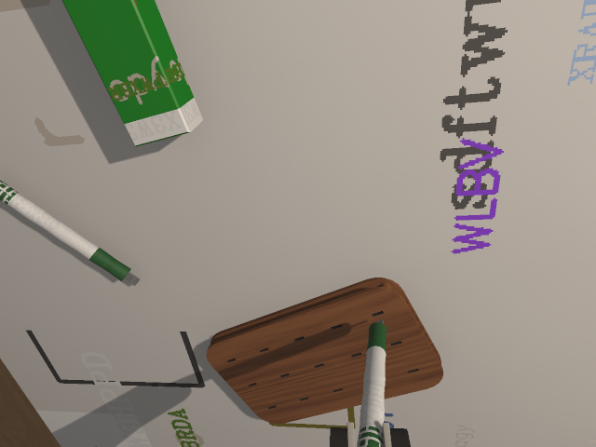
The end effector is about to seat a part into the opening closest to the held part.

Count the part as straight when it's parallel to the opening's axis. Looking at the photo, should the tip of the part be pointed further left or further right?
It should be pointed further left.
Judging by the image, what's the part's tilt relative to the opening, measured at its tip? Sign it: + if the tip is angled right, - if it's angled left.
3.2°
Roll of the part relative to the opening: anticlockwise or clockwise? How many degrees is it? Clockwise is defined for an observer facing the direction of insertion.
Can't tell exactly from this view: probably between 11.0° clockwise and 18.0° anticlockwise. A closer look or another angle would help.
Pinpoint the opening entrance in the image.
[377, 313]
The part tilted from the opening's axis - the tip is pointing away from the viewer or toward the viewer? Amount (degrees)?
14.6° away
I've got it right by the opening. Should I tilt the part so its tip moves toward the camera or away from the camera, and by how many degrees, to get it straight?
Tip toward the camera, 14.6°
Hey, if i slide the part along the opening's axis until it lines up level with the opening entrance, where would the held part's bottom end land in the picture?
[377, 313]
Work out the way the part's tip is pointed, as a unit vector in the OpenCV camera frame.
[0.21, -0.28, 0.93]
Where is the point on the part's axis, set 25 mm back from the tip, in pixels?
[375, 358]
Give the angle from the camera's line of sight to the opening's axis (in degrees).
43.0
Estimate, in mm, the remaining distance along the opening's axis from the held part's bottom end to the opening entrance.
5.0 mm
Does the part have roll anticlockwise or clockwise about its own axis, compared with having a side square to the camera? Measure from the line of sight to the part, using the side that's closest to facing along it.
Anticlockwise
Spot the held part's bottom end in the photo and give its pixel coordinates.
[378, 322]
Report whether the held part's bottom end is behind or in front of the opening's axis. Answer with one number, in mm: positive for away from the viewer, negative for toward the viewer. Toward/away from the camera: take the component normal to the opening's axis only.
0.1
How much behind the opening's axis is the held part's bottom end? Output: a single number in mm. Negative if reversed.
0.1
